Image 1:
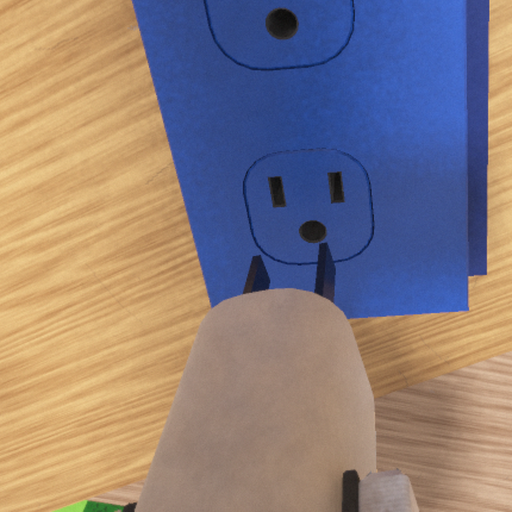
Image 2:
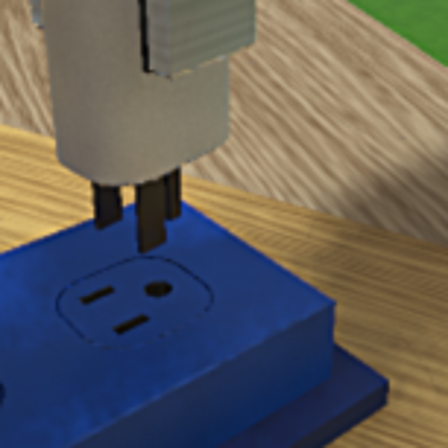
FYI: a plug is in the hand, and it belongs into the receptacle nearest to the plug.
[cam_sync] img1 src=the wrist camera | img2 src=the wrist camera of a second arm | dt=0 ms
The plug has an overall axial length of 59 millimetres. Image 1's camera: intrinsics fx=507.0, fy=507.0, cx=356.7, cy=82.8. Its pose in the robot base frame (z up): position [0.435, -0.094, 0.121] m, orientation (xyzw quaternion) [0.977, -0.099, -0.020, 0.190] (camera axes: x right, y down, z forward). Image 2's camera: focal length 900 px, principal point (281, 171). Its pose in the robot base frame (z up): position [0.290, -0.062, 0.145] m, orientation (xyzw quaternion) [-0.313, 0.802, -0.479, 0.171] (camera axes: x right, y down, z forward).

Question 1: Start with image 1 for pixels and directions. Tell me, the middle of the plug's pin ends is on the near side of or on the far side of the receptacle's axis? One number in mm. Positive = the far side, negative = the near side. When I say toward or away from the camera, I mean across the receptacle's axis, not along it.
4.2

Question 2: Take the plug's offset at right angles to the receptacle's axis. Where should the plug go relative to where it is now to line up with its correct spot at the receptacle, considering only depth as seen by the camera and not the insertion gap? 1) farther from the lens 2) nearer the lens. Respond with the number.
2

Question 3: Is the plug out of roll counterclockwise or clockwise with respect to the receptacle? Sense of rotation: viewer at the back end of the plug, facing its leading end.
counterclockwise

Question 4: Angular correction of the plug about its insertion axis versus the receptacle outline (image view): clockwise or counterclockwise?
clockwise
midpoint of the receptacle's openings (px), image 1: (309, 209)
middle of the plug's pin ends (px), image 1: (302, 281)
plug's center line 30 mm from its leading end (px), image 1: (279, 446)
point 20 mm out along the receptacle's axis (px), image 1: (299, 276)
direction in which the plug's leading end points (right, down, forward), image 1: [0.00, -0.38, 0.92]
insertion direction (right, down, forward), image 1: [0.00, -0.37, 0.93]
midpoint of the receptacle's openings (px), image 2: (134, 299)
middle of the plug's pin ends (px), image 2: (149, 226)
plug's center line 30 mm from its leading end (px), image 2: (143, 91)
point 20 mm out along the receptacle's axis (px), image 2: (129, 219)
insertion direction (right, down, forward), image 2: [-0.03, 0.88, 0.48]
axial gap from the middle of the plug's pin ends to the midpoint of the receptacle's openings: 16.7 mm
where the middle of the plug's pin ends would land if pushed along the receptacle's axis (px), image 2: (152, 292)
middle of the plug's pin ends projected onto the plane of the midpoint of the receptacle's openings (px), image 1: (309, 225)
